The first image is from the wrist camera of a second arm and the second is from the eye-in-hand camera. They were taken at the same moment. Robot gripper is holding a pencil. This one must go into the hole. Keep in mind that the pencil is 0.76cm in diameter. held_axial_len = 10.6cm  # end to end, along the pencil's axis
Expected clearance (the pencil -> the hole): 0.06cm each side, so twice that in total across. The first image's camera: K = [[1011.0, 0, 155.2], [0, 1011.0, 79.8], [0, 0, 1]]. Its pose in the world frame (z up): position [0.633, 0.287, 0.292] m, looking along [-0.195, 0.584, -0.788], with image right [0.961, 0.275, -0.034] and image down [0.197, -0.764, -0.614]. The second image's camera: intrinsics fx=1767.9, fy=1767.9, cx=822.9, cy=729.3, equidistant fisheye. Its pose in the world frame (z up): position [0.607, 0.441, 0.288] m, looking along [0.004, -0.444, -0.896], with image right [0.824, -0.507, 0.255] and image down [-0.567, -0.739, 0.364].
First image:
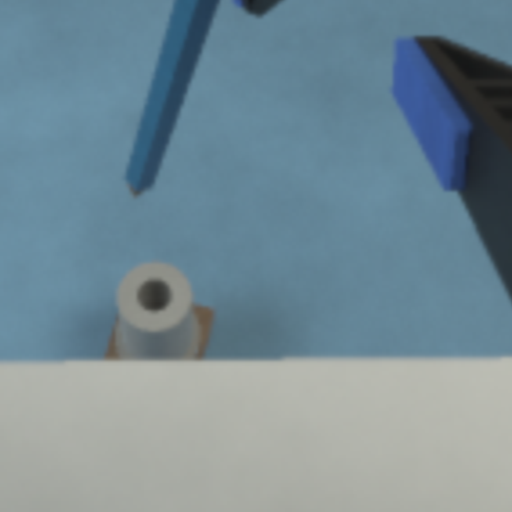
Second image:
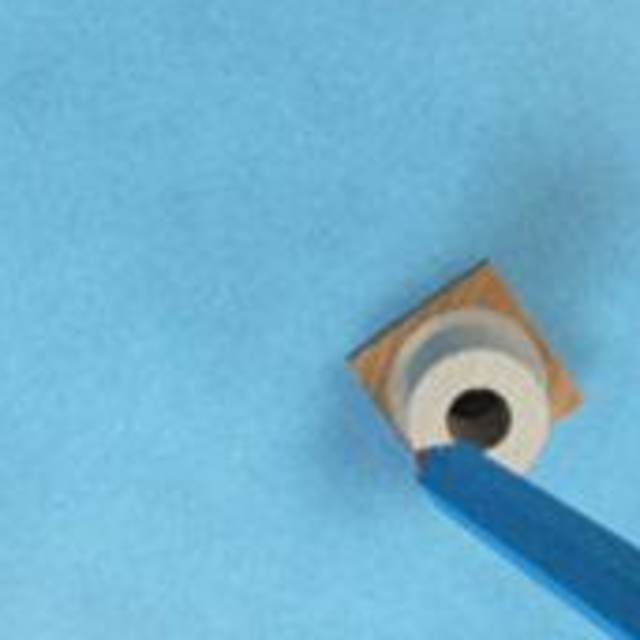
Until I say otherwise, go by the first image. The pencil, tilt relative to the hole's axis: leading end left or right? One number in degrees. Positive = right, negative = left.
-9

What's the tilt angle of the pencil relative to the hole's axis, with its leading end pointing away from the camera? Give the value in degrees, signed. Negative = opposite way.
11

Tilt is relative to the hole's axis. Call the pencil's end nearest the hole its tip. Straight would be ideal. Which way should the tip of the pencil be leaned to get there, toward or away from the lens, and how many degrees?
Toward the lens, 11°

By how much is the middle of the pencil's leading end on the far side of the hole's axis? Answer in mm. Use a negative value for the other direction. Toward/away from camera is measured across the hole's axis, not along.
9
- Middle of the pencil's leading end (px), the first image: [134, 196]
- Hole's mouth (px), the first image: [154, 295]
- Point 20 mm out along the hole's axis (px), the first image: [151, 257]
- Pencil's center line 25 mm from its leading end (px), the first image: [147, 153]
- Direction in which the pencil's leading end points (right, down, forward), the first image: [-0.13, 0.46, 0.88]
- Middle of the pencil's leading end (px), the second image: [416, 451]
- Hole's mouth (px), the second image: [478, 419]
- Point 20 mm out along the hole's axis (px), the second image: [490, 452]
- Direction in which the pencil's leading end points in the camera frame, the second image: [-0.48, -0.33, 0.81]
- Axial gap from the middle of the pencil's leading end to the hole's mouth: 32 mm
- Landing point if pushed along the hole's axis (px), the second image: [407, 398]
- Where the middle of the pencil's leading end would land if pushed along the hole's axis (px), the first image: [140, 262]

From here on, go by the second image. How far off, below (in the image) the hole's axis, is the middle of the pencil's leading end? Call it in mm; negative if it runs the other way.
-4

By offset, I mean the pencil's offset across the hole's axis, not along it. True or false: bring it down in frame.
True

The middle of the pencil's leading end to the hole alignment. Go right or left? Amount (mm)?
Right, 9 mm
